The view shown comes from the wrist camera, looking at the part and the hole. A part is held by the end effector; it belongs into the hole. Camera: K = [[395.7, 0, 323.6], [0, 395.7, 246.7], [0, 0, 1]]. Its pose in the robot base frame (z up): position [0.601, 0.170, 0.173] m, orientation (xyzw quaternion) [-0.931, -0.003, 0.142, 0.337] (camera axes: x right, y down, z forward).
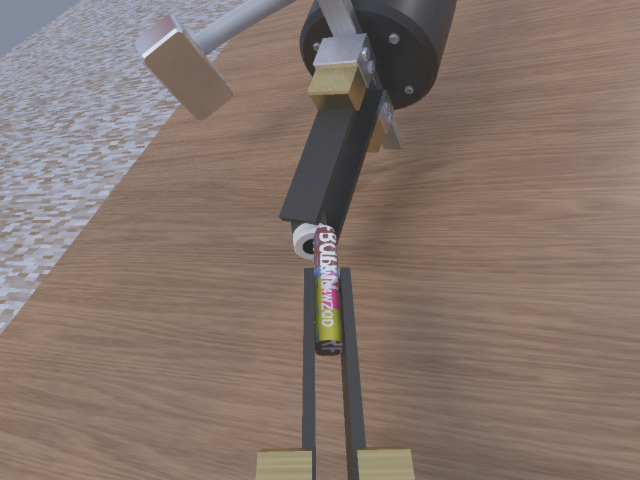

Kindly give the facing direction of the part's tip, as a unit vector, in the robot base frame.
[-0.14, 0.99, -0.02]
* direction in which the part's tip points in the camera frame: [-0.02, -0.74, 0.67]
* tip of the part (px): (324, 232)
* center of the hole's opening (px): (313, 246)
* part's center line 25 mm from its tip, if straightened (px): (334, 275)
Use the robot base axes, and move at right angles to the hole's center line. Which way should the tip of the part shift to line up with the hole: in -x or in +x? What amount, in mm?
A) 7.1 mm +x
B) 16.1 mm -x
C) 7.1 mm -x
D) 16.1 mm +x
C
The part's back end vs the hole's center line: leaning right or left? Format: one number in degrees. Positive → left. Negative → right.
7
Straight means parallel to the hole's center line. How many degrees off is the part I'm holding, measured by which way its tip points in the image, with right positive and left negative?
7°
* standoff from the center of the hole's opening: 3.8 mm
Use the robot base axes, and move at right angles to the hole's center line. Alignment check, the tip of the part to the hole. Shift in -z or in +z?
-z
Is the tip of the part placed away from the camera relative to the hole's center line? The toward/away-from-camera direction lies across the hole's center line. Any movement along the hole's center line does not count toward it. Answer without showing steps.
no
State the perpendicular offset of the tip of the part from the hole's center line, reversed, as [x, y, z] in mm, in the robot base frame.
[-7.1, -2.6, -9.4]
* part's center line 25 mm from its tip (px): (326, 279)
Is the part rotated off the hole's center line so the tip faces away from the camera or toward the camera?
toward
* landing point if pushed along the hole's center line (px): (323, 226)
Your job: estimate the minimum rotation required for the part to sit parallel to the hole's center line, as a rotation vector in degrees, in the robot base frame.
[-3, 0, 8]
